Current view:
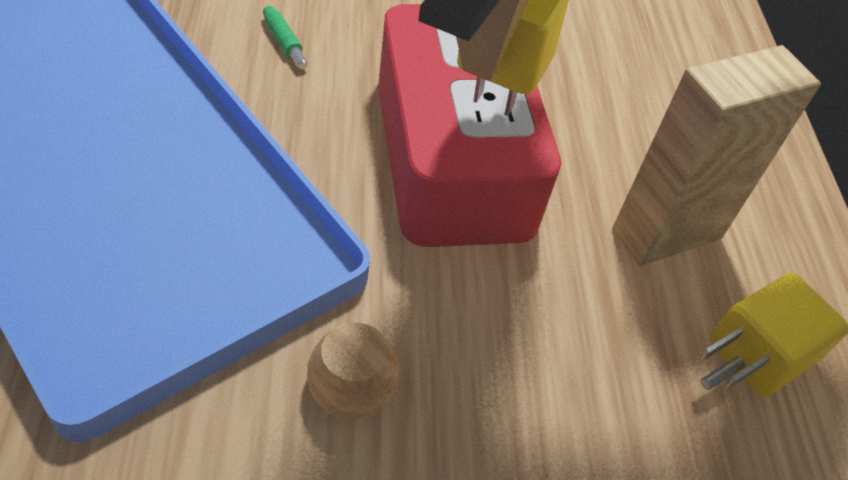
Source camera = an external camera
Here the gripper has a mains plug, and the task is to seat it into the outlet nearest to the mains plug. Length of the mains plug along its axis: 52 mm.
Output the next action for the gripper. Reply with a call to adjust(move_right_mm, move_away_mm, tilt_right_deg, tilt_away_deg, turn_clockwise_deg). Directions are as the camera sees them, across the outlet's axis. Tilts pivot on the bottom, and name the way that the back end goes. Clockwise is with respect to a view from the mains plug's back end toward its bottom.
adjust(-1.6, 4.8, 2, 8, -34)
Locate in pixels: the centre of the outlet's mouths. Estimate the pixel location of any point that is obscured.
(492, 106)
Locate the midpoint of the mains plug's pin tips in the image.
(499, 94)
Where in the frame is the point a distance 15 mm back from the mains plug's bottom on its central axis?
(504, 67)
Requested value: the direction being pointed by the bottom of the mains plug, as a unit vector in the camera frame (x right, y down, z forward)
[-0.05, 0.51, 0.86]
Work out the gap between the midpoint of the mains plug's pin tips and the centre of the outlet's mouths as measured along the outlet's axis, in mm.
11.0
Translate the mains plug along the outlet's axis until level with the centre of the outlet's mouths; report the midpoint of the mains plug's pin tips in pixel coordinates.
(494, 115)
